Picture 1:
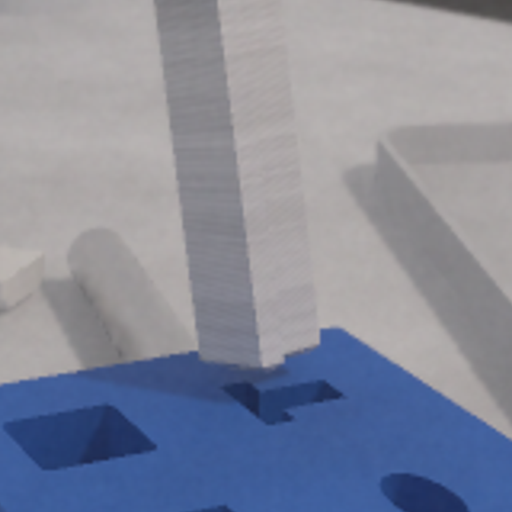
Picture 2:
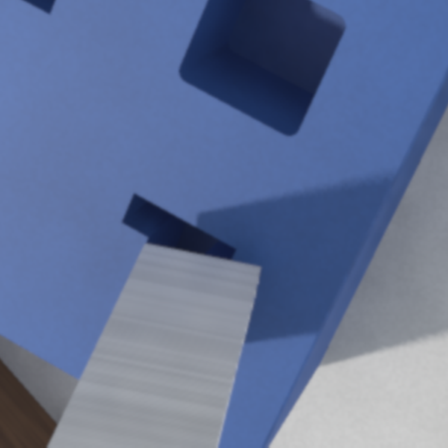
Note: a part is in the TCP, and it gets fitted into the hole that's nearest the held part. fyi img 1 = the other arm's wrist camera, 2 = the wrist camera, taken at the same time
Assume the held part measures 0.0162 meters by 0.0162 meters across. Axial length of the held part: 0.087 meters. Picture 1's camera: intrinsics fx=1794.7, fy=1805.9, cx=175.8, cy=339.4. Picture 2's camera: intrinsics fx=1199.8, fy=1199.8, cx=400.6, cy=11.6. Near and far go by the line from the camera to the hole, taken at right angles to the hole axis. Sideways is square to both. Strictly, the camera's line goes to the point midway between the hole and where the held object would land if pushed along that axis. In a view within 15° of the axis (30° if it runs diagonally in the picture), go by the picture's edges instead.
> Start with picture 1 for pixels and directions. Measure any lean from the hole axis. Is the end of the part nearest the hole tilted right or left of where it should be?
right
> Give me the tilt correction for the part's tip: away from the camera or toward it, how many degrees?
Away from the camera, 10°
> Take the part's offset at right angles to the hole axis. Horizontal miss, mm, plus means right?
-3 mm
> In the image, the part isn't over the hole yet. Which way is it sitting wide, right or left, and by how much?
Left, 3 mm
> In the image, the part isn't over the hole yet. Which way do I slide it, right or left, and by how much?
Right, 3 mm
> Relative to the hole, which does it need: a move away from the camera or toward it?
toward
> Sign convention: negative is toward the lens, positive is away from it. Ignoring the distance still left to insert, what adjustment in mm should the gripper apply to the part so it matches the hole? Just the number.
-6
